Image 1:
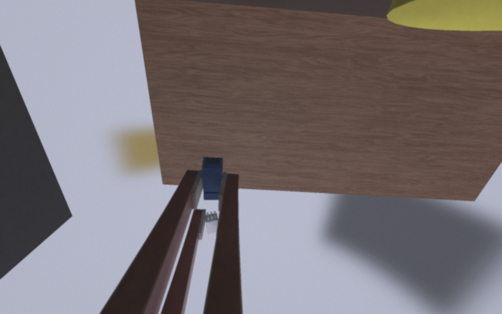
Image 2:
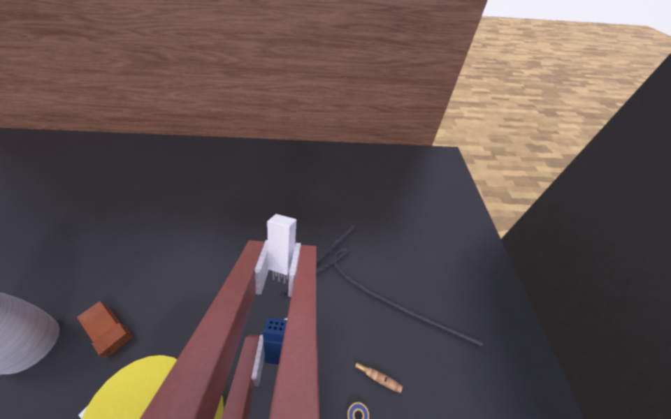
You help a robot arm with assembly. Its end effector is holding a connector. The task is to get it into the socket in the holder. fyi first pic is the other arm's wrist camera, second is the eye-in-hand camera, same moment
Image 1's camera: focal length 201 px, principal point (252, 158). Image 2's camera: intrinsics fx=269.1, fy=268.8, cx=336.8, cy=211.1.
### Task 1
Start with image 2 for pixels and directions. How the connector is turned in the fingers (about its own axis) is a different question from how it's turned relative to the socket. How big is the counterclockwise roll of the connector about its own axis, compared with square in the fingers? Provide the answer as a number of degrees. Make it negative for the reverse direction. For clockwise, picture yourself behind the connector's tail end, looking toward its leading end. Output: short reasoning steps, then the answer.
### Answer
Across its leading end, its midline runs from (274, 276) to (286, 280)
Square in the fingers, that would run from (273, 278) to (287, 279)
So it's rolled about 18° clockwise
So: -18
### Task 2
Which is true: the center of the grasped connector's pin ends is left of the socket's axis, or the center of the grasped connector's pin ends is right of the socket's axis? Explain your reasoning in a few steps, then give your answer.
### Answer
Leading end at (280, 278), socket at (276, 325)
Gap along the axis ≈ 27.1 mm
Pushed straight in, it lands at (281, 318)
Its miss has a component of 5.1 px right
Scale that way ≈ 2.2 px/mm
Offset = 5.1 / 2.2 = 2.3 mm
So: Right
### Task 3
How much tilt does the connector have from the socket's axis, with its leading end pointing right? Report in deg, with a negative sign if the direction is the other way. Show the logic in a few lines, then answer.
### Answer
Leading end at (280, 278)
20 mm back along its center line: (281, 239)
If it were straight, that would be at (280, 242)
The difference has a component of 1.5 px right
At about 2.68 px/mm, that's 1.5 / 2.68 = 0.6 mm
Its tail end leans asin(0.6 / 20) = 2° that way, so its leading end points left
So: -2
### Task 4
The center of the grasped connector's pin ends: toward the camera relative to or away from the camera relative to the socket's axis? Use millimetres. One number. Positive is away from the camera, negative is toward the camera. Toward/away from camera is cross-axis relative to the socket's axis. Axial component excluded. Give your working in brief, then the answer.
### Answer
Image 2: leading end at (280, 278), socket at (276, 325)
Image 1: leading end at (211, 213), socket at (212, 195)
Let g be the gap along the axis, d the offset away from image 2's camera, and s the offset to the right in image 2
s ≈ 2.3 mm
In image 2 it looks 17.8 mm out along the axis: 0.55 g + 0.84 d - 0.01 s = 17.8
In image 1 it looks 13.0 mm out along the axis: 0.6 g - 0.75 d - 0.27 s = 13.0
Solving: g = 27.1 mm, d = 3.5 mm
So: 3.5
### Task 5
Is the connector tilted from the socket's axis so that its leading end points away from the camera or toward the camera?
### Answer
Toward
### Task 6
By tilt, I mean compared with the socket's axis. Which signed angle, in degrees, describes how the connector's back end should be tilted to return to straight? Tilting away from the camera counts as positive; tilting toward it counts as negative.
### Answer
-6°
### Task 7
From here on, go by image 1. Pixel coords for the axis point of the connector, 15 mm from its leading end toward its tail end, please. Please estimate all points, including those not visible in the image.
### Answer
(211, 222)
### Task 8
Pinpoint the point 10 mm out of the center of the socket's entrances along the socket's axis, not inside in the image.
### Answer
(212, 204)
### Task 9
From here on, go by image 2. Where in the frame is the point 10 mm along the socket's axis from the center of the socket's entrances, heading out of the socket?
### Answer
(275, 312)
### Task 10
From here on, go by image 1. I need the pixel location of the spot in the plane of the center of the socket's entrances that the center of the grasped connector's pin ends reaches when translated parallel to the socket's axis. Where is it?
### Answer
(211, 189)
